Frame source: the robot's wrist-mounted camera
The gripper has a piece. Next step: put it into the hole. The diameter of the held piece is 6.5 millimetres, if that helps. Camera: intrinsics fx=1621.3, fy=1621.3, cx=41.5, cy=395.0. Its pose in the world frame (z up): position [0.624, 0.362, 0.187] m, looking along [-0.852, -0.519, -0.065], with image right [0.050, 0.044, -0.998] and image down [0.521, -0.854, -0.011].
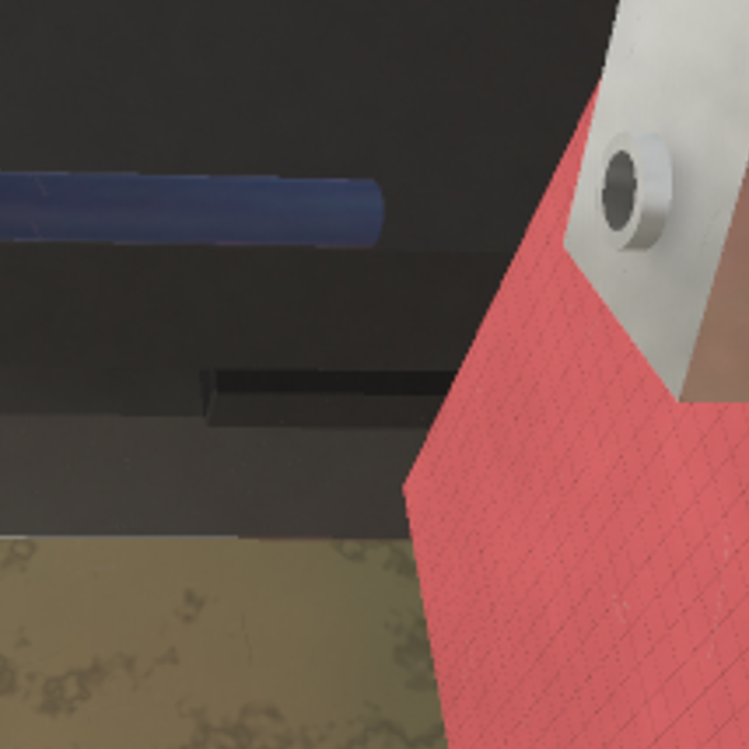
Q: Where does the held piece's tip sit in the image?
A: [370, 213]
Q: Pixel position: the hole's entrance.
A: [619, 191]
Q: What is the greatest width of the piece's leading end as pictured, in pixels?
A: 67 px
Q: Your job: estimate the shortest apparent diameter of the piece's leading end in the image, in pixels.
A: 25 px
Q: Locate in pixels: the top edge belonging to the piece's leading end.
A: [372, 180]
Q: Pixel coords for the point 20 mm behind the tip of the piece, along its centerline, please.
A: [172, 209]
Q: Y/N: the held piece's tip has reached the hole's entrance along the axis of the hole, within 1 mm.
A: No
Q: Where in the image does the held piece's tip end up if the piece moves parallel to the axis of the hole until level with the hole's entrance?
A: [547, 216]
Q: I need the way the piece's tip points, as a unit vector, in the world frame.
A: [-0.10, -0.05, -0.99]
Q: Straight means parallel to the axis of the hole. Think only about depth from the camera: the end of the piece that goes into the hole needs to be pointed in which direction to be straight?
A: Toward the camera
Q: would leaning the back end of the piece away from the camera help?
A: yes
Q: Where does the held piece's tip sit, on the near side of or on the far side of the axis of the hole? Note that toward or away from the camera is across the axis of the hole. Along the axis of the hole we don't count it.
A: Far side
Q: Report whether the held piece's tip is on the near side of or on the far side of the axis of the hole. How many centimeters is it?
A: Far side, 1.65 cm
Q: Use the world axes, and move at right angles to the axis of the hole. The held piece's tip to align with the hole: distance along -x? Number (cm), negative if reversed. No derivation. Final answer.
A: -1.40
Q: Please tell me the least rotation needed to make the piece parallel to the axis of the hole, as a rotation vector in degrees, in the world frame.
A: [3, -6, 0]
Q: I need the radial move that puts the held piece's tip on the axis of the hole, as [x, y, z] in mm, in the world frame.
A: [14.0, 9.1, 0.0]
